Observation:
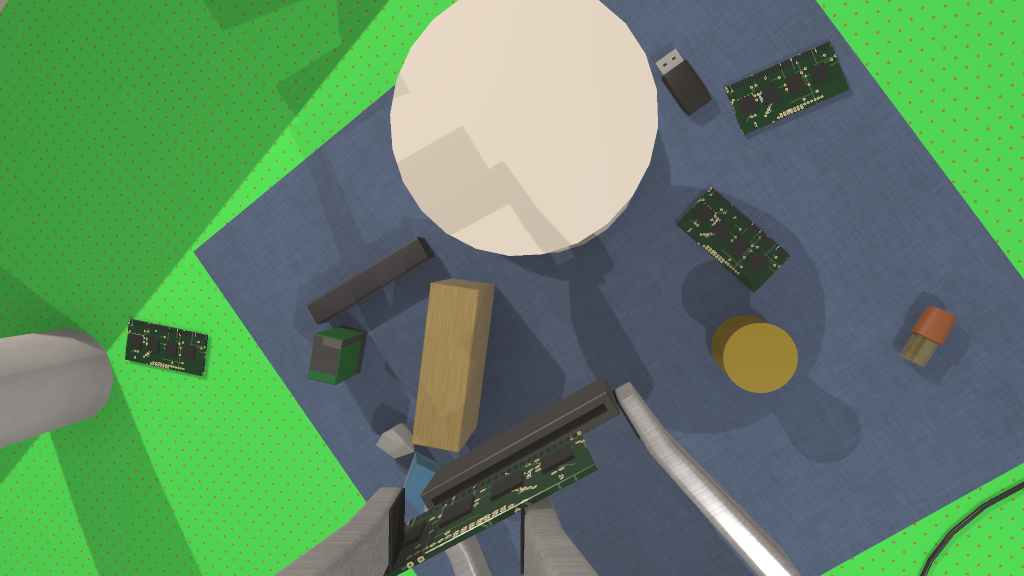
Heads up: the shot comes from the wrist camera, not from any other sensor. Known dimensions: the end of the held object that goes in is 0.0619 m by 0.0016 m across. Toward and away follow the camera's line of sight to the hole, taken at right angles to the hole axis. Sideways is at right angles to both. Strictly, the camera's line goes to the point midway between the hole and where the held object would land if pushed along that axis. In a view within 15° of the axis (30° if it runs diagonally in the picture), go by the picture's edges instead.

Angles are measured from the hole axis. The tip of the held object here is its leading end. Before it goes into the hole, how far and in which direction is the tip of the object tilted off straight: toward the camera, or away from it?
5° away from the camera
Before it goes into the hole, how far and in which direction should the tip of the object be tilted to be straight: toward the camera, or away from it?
5° toward the camera
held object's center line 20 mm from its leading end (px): [476, 514]
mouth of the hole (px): [517, 456]
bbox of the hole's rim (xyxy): [431, 403, 608, 506]
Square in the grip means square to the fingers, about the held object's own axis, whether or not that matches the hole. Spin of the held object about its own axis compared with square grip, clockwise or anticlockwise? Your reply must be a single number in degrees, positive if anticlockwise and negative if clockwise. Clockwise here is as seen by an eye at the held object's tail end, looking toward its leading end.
29
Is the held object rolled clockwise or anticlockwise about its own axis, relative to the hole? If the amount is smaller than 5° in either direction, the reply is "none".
none
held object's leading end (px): [481, 485]
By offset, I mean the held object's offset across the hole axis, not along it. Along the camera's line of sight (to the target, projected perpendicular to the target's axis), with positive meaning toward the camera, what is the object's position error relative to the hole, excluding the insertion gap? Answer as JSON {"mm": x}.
{"mm": -3.5}
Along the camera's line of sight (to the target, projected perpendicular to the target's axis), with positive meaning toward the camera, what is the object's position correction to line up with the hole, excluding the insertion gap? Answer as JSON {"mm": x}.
{"mm": 3.5}
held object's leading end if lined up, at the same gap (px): [509, 483]
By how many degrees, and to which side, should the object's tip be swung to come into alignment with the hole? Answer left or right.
5 degrees, right
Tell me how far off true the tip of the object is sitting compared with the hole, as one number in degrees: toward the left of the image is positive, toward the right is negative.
5°
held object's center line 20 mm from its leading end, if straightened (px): [467, 517]
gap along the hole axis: 22.2 mm
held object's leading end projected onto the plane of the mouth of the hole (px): [493, 458]
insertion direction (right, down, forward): [0.11, -0.04, 0.99]
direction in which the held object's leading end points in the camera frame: [0.00, 0.01, 1.00]
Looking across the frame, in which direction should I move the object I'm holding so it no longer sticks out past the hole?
To the right.
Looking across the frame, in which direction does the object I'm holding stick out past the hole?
To the left.
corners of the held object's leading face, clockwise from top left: [383, 533], [576, 432], [579, 437], [386, 538]
